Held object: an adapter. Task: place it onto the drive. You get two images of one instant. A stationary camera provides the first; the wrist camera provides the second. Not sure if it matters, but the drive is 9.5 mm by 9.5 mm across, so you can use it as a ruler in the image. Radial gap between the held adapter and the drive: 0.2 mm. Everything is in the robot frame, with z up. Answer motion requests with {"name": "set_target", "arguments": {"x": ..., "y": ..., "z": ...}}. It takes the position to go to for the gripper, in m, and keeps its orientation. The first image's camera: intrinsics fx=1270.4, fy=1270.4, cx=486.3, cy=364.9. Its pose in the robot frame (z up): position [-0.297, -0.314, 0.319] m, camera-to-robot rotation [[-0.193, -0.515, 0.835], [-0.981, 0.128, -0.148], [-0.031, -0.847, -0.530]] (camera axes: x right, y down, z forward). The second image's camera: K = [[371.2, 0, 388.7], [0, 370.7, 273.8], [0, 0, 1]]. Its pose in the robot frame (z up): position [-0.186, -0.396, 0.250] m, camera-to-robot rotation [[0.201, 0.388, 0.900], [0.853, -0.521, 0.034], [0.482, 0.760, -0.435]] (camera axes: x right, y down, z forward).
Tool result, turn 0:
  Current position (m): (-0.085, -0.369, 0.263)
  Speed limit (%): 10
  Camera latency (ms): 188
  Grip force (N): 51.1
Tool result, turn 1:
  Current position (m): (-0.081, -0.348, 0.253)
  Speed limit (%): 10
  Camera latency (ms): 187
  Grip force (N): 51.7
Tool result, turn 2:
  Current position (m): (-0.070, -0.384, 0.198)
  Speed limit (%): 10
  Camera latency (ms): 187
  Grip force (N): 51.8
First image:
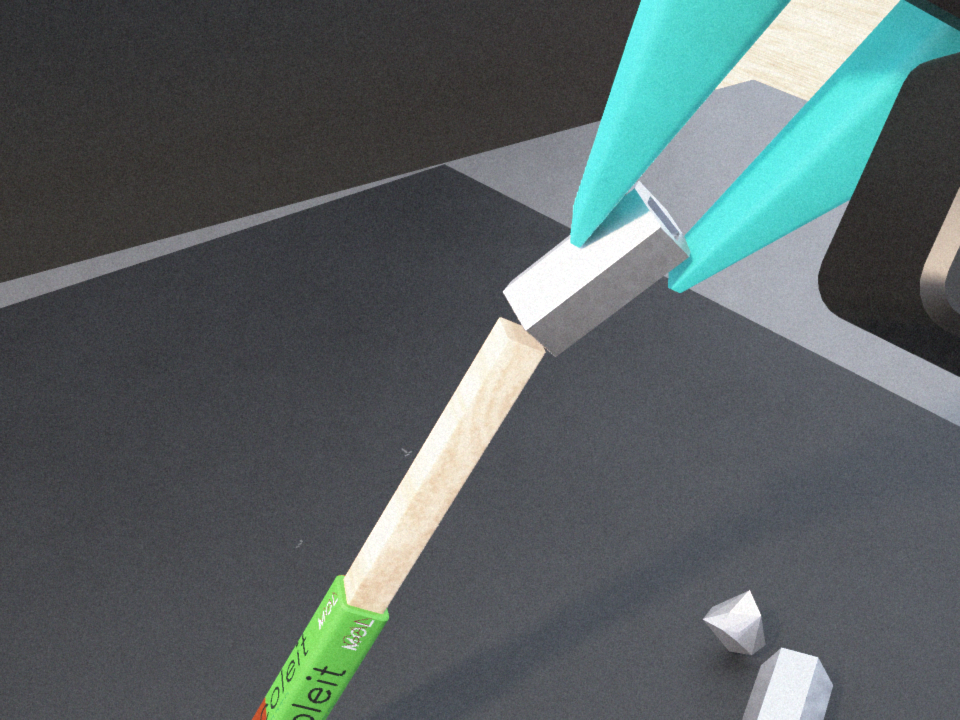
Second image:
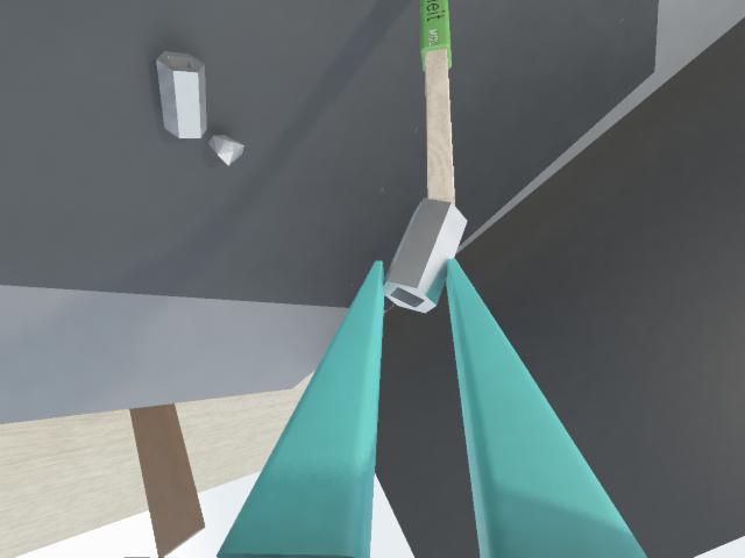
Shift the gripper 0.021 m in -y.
{"name": "set_target", "arguments": {"x": -0.070, "y": -0.405, "z": 0.198}}
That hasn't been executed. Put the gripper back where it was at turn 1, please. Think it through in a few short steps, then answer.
Now at (-0.070, -0.384, 0.198)
Move by (-0.011, 0.036, 0.055)
x: -0.070 - 0.011 = -0.081
y: -0.384 + 0.036 = -0.348
z: 0.198 + 0.055 = 0.253
Answer: {"name": "set_target", "arguments": {"x": -0.081, "y": -0.348, "z": 0.253}}
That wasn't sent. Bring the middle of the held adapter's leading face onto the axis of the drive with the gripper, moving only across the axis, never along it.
{"name": "set_target", "arguments": {"x": -0.071, "y": -0.383, "z": 0.198}}
